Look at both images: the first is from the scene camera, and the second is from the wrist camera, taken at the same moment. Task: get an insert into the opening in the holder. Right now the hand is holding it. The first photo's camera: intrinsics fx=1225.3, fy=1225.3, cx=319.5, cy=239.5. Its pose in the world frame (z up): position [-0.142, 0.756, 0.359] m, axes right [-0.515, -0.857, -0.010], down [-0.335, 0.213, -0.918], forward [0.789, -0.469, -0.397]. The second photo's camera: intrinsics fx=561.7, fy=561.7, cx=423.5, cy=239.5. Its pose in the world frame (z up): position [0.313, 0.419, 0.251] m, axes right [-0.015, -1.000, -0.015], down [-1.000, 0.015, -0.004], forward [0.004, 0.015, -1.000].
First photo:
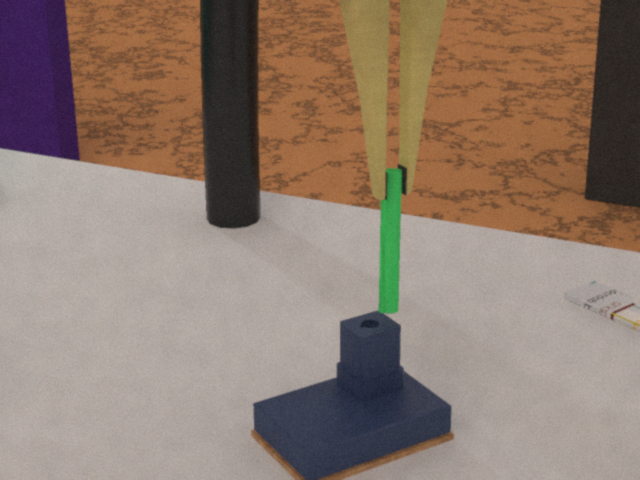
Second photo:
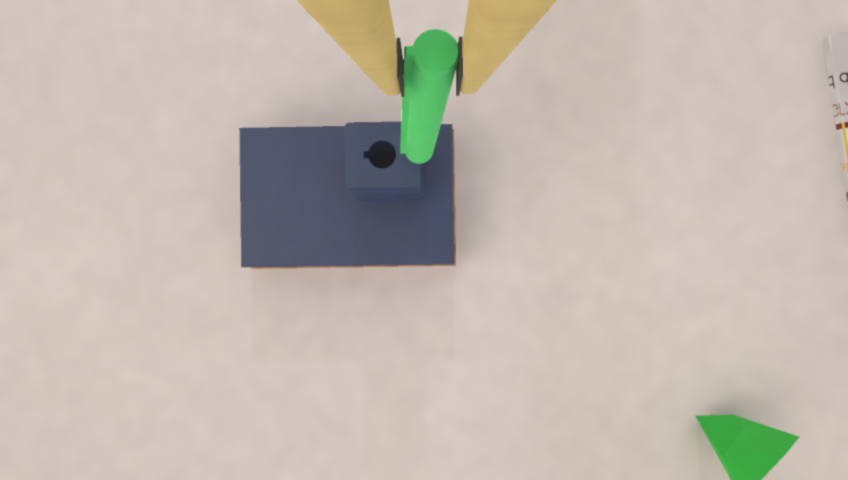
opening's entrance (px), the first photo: x=370, y=323
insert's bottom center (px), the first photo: x=389, y=310
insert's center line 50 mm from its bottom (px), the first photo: x=391, y=221
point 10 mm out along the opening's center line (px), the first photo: x=370, y=306
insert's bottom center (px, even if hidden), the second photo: x=419, y=149
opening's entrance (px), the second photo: x=382, y=154
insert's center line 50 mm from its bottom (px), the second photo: x=427, y=98
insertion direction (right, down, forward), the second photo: [0.02, 0.00, 1.00]
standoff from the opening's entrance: 4 mm
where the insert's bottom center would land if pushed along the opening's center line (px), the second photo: x=419, y=151
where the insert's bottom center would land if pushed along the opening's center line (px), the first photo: x=389, y=317
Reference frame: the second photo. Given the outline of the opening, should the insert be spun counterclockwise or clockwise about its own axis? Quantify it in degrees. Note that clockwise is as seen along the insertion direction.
0°
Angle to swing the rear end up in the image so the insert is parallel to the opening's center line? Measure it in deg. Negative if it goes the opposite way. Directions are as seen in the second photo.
-5
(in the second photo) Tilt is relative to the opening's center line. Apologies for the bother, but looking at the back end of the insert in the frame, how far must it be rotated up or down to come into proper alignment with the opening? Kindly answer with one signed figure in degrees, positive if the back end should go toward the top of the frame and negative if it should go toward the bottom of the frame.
-5°
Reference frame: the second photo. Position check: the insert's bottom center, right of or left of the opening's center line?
right
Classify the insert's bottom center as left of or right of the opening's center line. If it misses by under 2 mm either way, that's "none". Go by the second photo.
right
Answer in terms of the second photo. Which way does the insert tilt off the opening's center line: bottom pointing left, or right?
left
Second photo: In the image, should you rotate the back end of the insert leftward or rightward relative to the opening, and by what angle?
Leftward, 4°
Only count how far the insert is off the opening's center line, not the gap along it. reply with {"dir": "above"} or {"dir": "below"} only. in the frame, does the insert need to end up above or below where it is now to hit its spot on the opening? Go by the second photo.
{"dir": "below"}
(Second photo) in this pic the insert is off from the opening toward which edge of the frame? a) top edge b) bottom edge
a
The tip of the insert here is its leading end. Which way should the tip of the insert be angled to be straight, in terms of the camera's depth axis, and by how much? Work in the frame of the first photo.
Away from the camera, 6°
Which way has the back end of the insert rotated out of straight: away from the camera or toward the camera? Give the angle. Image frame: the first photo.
Away from the camera, 6°
